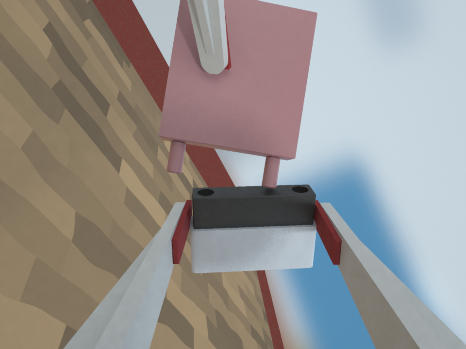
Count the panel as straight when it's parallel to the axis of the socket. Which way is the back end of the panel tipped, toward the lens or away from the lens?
Away from the lens
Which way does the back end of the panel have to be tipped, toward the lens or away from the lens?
Toward the lens
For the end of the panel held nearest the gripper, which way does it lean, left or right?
right
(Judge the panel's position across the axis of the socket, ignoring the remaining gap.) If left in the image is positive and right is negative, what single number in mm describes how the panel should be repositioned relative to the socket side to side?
-13.0 mm
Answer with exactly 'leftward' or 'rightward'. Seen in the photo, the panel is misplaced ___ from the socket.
leftward
